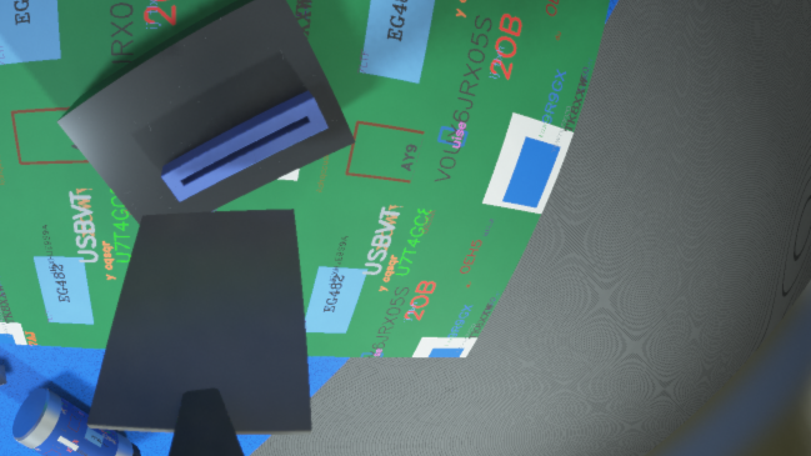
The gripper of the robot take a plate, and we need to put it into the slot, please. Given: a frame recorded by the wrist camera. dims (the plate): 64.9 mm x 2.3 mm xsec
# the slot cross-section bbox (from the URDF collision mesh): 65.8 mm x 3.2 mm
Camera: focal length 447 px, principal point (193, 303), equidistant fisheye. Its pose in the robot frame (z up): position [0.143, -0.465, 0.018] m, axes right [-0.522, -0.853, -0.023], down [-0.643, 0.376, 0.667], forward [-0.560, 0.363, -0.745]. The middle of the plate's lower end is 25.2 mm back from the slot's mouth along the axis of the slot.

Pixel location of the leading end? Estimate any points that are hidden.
(217, 213)

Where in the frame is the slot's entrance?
(243, 151)

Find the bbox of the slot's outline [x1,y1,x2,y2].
[180, 116, 310, 186]

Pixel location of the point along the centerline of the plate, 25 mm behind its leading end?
(213, 252)

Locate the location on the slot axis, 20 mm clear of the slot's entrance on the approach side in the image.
(247, 169)

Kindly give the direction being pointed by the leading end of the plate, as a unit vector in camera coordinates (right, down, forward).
[0.10, -0.75, 0.65]

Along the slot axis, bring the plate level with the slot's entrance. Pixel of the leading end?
(216, 186)

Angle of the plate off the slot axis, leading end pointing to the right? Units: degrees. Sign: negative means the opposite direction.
5

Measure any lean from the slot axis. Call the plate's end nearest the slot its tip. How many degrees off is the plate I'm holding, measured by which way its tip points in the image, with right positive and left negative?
5°

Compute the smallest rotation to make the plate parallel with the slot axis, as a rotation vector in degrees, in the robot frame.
[7, 4, 0]

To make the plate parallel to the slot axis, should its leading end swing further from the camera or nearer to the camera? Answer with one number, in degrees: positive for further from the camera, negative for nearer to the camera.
7

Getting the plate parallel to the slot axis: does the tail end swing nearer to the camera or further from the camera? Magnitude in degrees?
nearer, 7°

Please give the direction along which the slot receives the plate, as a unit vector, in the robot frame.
[0.00, 0.00, -1.00]

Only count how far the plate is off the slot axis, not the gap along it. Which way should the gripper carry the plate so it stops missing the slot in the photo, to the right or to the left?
It should carry it to the right.

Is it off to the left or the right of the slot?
left

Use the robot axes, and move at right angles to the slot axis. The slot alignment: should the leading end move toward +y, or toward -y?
-y

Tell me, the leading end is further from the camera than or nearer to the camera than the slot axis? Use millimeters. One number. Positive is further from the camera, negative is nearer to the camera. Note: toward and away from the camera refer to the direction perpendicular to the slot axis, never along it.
17

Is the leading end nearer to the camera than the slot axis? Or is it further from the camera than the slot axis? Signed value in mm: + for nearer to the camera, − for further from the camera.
-17

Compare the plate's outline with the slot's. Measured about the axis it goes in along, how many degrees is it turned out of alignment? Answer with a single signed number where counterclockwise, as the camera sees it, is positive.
-24 degrees

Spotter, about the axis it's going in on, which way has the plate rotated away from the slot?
Clockwise

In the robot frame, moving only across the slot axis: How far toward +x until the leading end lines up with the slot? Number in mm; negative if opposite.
10

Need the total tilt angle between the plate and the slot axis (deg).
8°
